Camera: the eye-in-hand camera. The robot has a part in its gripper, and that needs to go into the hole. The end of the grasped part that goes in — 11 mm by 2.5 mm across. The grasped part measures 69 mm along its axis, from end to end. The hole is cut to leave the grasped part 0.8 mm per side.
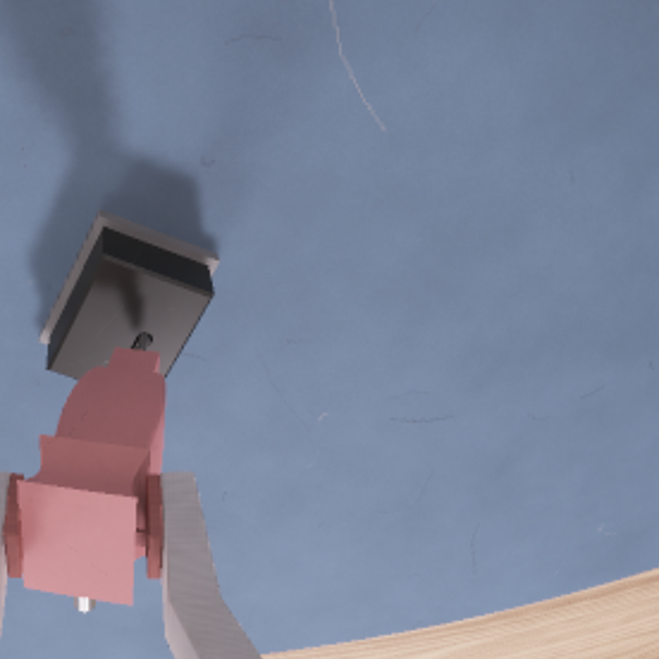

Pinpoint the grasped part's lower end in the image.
(144, 353)
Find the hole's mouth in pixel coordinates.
(137, 351)
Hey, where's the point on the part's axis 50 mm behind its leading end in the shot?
(99, 481)
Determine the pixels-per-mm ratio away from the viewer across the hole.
3.2
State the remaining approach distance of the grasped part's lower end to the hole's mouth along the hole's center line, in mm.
5.6 mm
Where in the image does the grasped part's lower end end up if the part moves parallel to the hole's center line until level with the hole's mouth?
(143, 339)
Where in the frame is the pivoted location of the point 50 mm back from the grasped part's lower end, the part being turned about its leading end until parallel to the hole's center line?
(153, 503)
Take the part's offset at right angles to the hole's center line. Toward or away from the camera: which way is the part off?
Toward the camera
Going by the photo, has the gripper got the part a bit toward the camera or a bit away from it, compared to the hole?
A bit toward the camera, 3.6 mm.
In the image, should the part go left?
Yes
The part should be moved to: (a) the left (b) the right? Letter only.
a
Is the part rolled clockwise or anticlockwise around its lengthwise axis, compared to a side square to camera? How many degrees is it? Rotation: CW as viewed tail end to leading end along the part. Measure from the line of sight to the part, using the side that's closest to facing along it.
Anticlockwise, 14°
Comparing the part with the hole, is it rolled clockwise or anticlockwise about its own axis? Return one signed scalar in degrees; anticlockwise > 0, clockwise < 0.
+23
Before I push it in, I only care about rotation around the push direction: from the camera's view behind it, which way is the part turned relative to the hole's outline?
Counterclockwise
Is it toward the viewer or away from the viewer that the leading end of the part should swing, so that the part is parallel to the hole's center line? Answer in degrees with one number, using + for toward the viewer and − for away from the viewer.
+7
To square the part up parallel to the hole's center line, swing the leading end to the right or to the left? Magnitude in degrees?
Left, 11°
